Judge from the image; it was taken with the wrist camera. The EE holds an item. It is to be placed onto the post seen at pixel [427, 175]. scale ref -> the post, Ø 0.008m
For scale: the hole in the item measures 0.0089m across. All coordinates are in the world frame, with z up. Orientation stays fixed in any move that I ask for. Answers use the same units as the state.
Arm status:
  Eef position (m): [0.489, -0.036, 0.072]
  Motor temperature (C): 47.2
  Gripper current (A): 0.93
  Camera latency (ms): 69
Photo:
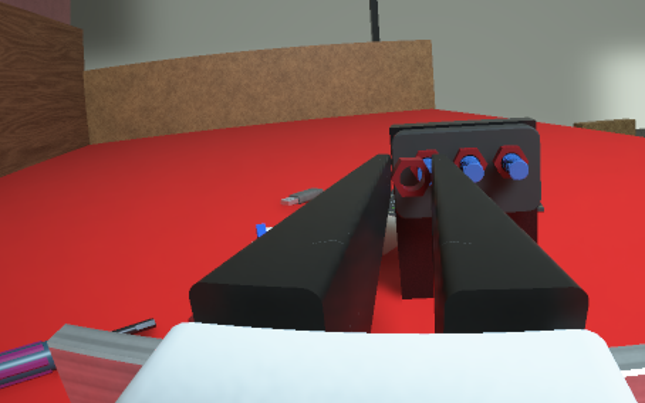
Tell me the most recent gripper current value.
0.93 A
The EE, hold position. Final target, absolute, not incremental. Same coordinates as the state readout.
[0.489, -0.036, 0.072]
